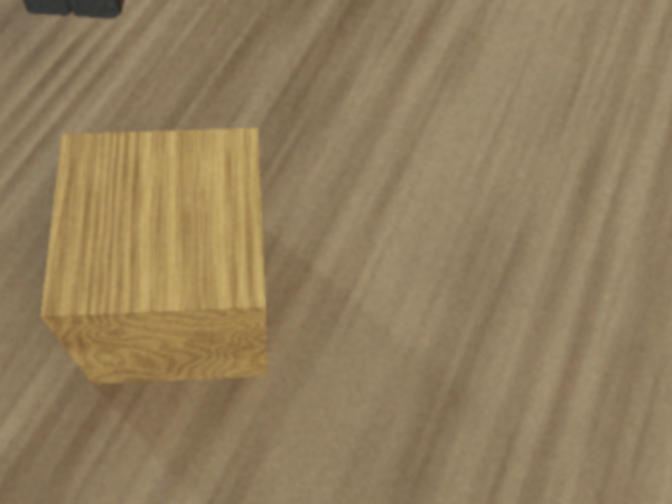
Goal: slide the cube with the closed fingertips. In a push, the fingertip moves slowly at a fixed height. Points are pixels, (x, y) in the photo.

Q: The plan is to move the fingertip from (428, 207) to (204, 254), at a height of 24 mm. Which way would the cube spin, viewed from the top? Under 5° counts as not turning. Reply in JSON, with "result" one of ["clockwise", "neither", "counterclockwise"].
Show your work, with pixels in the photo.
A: In the photo, it goes mostly left.
The center of mass is at (170, 262).
The push's line passes through the center of mass.
Pushing left, through the center of mass, slides it with almost no turn.
Answer: {"result": "neither"}
